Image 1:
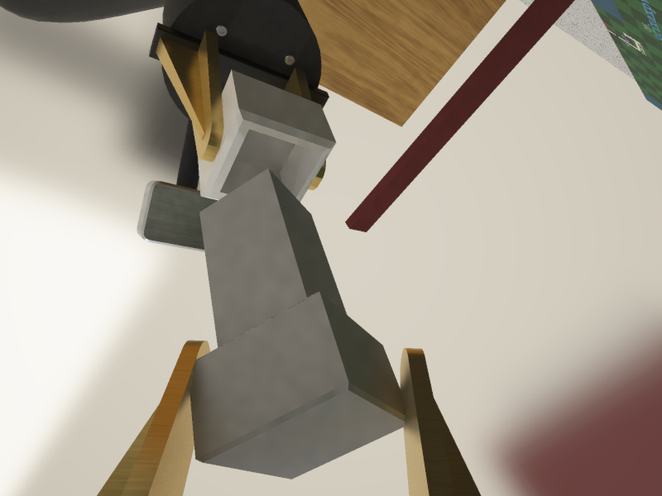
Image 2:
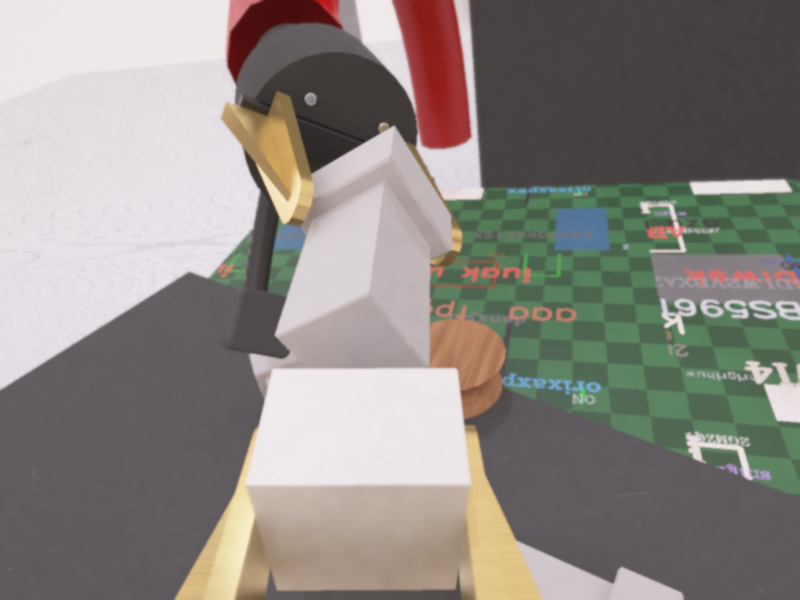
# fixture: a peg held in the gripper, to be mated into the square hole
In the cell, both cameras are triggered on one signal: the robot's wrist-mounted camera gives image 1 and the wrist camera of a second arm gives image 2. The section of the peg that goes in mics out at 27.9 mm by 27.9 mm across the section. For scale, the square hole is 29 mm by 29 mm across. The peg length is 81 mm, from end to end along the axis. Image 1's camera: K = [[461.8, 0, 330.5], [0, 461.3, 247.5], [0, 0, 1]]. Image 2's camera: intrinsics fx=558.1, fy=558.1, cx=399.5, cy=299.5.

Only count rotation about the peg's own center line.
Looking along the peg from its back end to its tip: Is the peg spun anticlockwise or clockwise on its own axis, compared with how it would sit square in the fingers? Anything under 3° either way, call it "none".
anticlockwise

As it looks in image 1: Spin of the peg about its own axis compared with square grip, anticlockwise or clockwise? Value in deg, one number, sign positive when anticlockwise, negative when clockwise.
+30
